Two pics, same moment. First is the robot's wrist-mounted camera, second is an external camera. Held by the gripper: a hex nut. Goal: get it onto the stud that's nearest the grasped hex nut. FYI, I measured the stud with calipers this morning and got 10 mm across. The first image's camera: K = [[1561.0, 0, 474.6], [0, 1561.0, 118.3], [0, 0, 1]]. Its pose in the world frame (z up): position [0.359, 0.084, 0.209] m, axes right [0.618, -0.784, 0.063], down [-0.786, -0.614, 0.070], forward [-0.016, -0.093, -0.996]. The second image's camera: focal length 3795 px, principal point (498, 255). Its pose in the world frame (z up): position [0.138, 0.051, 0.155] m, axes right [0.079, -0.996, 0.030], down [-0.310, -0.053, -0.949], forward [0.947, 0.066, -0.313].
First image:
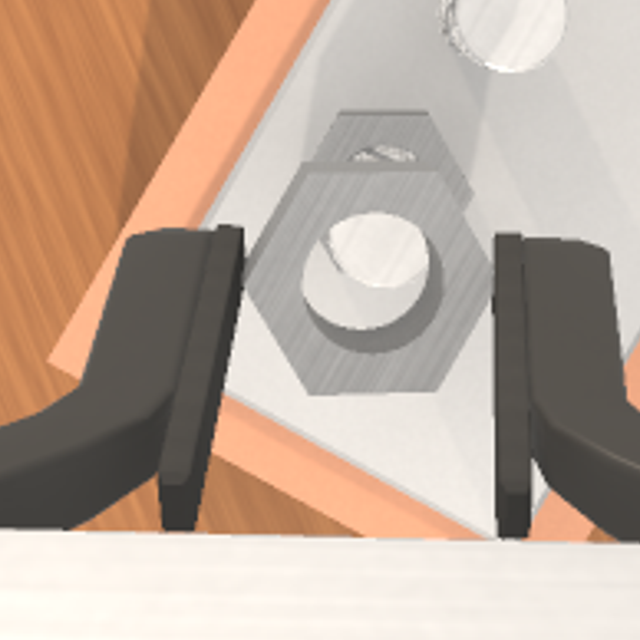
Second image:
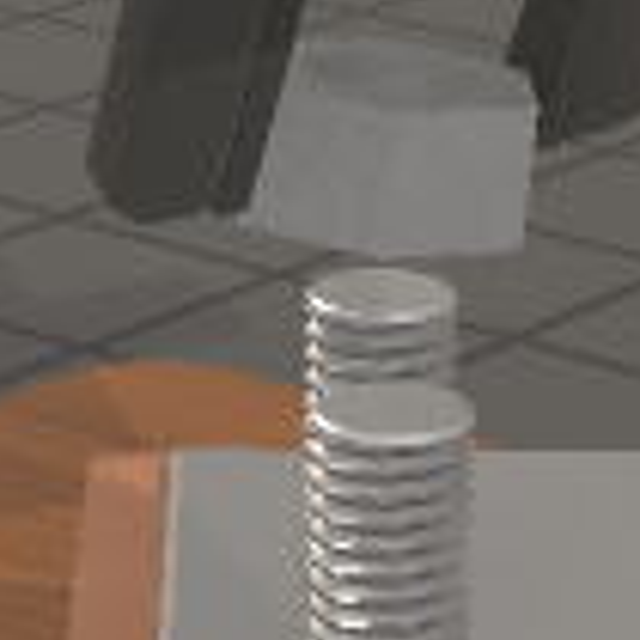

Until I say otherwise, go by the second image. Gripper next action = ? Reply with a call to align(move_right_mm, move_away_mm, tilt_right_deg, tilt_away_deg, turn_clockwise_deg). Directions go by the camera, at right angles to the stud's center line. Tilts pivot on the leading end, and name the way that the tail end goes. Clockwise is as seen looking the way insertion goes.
align(1.2, 1.6, -5, -3, 0)
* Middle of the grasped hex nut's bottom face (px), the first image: (362, 263)
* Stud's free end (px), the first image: (385, 232)
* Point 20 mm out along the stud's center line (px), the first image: (387, 271)
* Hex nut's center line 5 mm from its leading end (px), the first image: (369, 275)
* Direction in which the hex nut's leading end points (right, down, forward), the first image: [-0.16, -0.08, 0.98]
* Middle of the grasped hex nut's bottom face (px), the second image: (376, 219)
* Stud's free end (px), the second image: (392, 408)
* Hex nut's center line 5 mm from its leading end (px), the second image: (385, 134)
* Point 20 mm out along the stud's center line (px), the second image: (399, 78)
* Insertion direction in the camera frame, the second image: [-0.03, 0.95, 0.31]
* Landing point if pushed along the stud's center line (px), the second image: (372, 417)
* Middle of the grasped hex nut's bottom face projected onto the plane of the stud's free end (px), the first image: (364, 240)
